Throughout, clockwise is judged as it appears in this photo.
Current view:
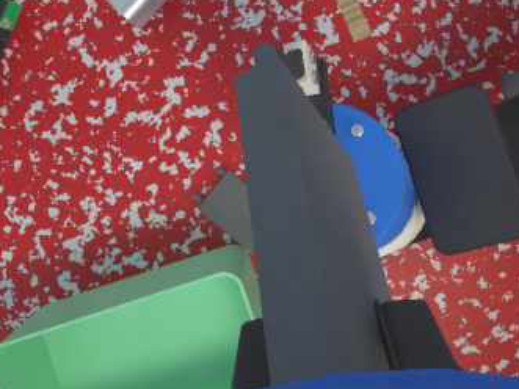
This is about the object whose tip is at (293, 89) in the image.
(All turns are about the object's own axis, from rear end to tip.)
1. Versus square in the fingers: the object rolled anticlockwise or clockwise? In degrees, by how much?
19 deg anticlockwise

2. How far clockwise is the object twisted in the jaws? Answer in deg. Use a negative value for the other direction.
-19

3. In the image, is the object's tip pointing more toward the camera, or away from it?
Away
